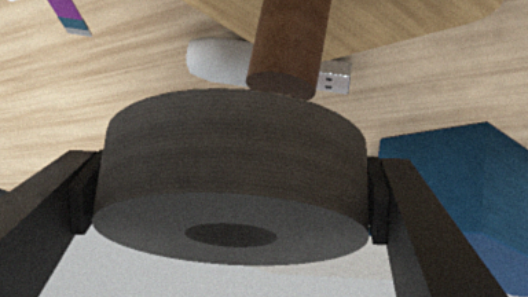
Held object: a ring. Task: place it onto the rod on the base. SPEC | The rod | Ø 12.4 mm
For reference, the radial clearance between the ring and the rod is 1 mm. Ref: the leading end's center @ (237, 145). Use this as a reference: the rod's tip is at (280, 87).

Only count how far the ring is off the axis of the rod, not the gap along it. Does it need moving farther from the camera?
Yes.
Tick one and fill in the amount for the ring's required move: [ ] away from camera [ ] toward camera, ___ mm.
Away from camera, 1.4 mm
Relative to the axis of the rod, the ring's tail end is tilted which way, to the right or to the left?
Right
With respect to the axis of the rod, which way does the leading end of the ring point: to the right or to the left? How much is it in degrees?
Left, 7.7 degrees
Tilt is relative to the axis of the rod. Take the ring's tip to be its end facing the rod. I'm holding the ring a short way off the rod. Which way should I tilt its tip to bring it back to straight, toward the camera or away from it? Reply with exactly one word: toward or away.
toward
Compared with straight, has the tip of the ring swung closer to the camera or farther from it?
farther
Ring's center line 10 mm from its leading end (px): (233, 204)
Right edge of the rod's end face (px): (315, 94)
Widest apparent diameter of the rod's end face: 71 px
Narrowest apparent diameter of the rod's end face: 28 px
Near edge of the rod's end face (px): (284, 73)
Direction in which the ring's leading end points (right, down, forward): [0.04, -0.90, 0.44]
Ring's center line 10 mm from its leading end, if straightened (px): (224, 204)
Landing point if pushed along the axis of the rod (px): (251, 78)
